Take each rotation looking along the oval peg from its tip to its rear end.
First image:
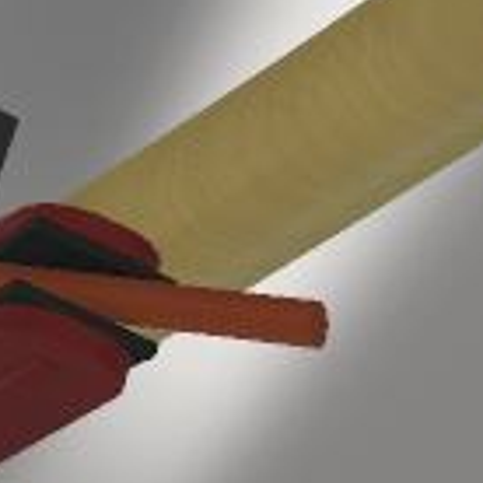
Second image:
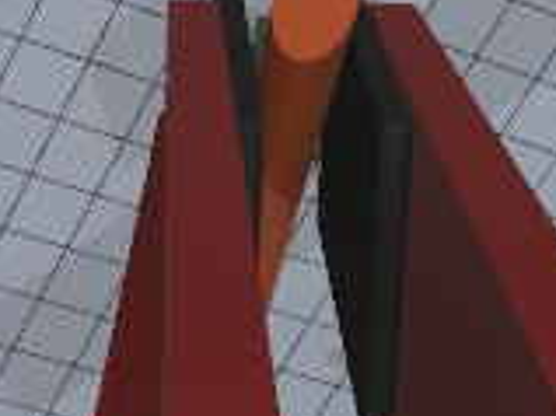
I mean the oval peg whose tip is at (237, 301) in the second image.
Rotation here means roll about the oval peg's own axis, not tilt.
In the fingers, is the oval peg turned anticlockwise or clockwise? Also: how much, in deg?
Anticlockwise, 16°

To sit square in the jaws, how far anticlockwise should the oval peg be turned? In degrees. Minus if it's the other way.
-16
